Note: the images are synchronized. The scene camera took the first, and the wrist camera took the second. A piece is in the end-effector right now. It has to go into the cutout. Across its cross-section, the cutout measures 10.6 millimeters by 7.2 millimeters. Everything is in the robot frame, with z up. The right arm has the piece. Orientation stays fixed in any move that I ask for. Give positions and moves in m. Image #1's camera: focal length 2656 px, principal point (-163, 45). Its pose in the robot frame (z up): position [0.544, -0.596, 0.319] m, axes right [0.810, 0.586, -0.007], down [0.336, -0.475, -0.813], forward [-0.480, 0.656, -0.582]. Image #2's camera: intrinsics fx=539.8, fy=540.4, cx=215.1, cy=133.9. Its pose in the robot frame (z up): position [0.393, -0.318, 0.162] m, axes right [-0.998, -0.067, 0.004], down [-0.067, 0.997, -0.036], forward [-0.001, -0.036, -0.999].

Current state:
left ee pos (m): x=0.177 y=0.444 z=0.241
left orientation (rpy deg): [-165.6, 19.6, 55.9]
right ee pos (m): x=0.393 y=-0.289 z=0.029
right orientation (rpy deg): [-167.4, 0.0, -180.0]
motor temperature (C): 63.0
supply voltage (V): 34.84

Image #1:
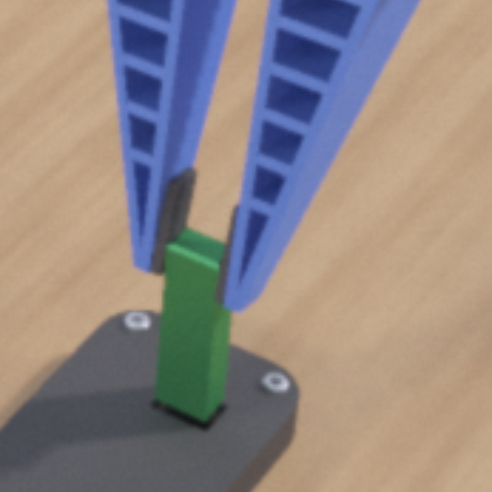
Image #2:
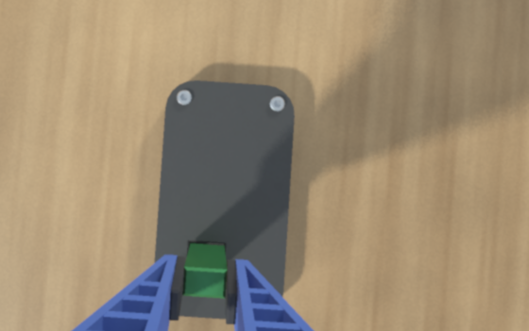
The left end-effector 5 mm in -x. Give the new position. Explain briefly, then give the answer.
Now at x=0.177 y=0.444 z=0.241
Move by x=-0.005 y=0.000 z=0.000
x: 0.177 - 0.005 = 0.172
y: 0.444 + 0.000 = 0.444
z: 0.241 + 0.000 = 0.241
Final answer: x=0.172 y=0.444 z=0.241

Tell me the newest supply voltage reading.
34.84 V

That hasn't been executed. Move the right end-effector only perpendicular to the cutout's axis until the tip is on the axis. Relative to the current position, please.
x=0.000 y=0.000 z=0.000
